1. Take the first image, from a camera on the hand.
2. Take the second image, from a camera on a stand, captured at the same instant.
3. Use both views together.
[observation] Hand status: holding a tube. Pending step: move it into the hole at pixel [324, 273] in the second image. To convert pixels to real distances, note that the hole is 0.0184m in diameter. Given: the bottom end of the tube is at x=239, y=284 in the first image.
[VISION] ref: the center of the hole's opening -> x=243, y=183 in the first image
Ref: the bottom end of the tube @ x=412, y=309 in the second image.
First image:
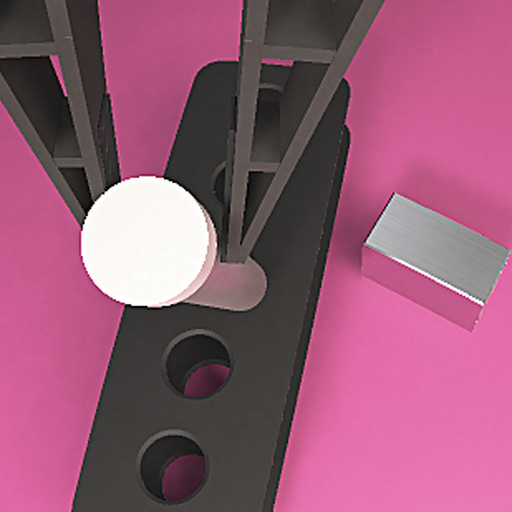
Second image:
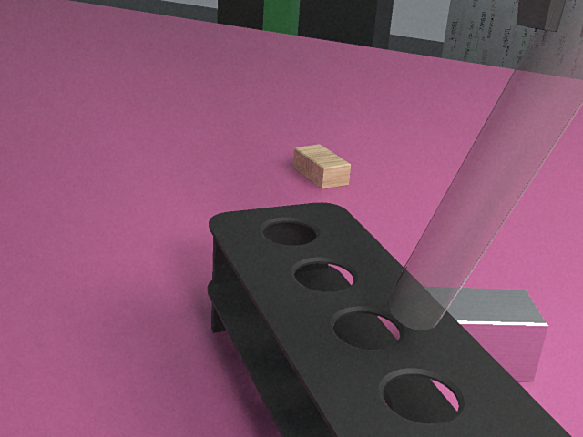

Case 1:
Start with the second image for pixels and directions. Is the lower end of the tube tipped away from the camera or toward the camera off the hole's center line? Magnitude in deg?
16° away
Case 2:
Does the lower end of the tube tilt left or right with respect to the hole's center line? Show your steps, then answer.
Lower end at x=412, y=309
50 mm back along its center line: x=496, y=171
If it were straight, that would be at x=441, y=131
The difference has a component of 54.3 px right
At about 4.49 px/mm, that's 54.3 / 4.49 = 12.1 mm
Its top leans asin(12.1 / 50) = 14° that way, so its lower end points left
Answer: left
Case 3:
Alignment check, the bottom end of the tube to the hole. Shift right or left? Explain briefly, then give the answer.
Lower end at x=412, y=309, hole at x=324, y=273
Gap along the axis ≈ 9.0 mm
Pushed straight in, it lands at x=407, y=338
Its miss has a component of 90.6 px right
Scale that way ≈ 3.49 px/mm
Offset = 90.6 / 3.49 = 26.0 mm
Answer: left
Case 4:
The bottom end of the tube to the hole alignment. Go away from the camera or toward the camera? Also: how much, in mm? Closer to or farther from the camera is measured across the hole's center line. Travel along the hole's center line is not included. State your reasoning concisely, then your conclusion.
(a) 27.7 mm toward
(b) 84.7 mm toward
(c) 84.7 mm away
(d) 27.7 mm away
The second image: lower end at x=412, y=309, hole at x=324, y=273
The first image: lower end at x=239, y=284, hole at x=243, y=183
Let g be the gap along the axis, d the offset away from the second image's camera, and s the offset to the right in the second image
s ≈ 26.0 mm
In the second image it looks -7.1 mm out along the axis: 0.86 g + 0.5 d - 0.03 s = -7.1
In the first image it looks -7.1 mm across the axis (right is positive): 0.81 d + 0.59 s = -7.1
Solving: g = 8.8 mm, d = -27.7 mm
Answer: d
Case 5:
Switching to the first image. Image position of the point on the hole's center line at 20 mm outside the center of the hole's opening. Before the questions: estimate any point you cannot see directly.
x=234, y=146
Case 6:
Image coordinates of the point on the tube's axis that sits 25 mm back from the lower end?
x=227, y=278
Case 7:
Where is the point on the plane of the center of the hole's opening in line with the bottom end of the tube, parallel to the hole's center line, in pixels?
x=243, y=297
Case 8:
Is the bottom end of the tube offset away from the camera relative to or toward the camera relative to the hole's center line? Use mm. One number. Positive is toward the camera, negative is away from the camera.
37.2
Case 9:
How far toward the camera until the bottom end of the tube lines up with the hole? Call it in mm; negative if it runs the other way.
-37.2
